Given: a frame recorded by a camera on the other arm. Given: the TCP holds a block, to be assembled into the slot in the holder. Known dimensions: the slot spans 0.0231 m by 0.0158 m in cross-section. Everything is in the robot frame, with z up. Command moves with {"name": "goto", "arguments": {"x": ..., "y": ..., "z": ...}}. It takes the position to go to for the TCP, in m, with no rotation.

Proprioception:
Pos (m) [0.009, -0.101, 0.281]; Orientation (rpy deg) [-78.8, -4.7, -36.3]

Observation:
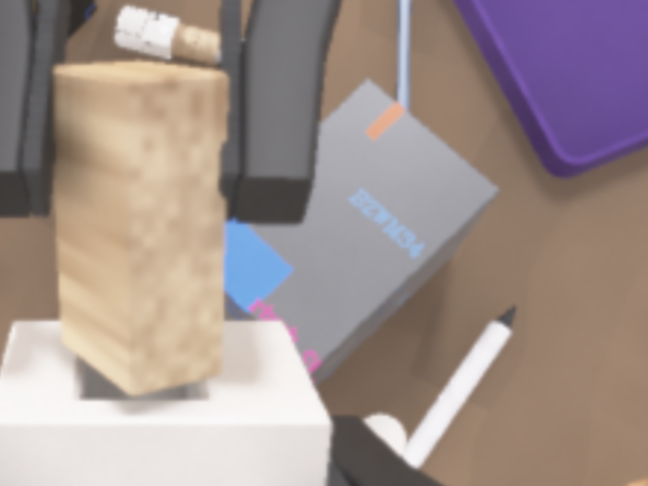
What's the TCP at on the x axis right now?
0.009 m
